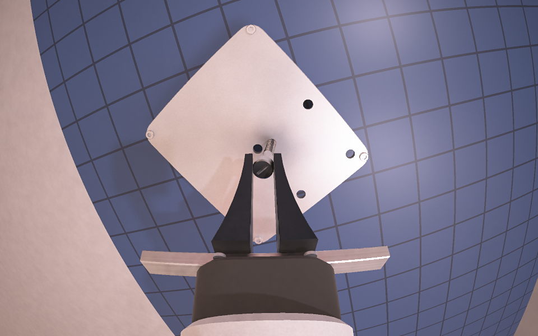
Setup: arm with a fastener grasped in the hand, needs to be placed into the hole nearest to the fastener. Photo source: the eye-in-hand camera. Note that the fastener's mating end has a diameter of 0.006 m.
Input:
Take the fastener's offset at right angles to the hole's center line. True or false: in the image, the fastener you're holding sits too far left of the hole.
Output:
False
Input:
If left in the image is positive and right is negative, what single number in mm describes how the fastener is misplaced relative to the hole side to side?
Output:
-8.7 mm
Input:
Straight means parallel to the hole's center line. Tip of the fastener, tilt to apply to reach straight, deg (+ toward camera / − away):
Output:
-5°
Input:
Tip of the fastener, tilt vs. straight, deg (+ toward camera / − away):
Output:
5°
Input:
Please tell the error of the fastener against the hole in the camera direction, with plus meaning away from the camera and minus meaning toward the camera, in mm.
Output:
-7.0 mm
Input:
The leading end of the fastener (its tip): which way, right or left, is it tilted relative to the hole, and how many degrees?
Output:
Right, 4°
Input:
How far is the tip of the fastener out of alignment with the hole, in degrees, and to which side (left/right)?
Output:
4 degrees, right
